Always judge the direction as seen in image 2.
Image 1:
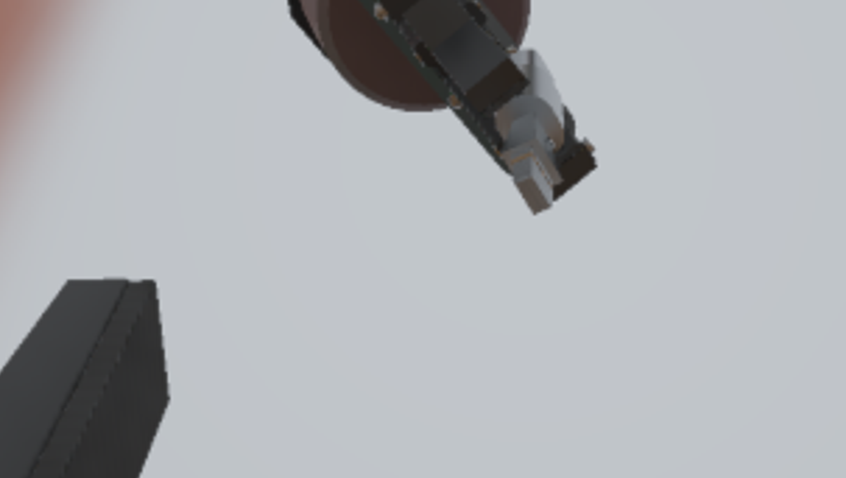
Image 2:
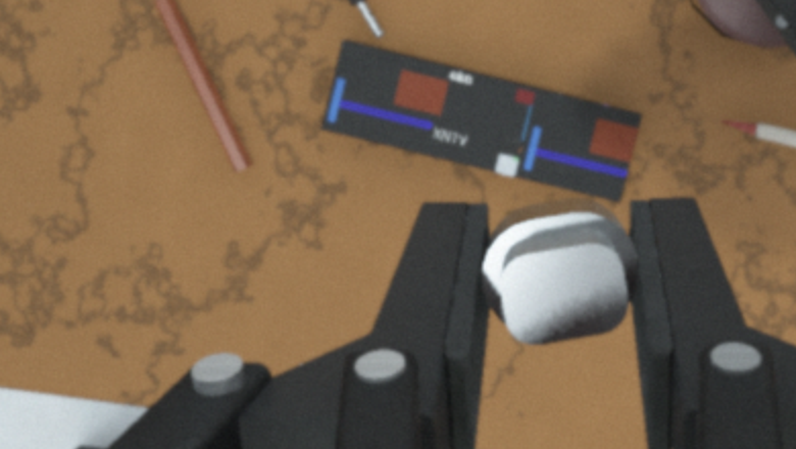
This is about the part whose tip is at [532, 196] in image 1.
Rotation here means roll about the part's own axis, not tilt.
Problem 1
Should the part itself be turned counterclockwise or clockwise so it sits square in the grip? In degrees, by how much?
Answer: Clockwise, 8°
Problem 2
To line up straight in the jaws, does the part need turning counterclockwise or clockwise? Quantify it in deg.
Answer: Clockwise, 8°
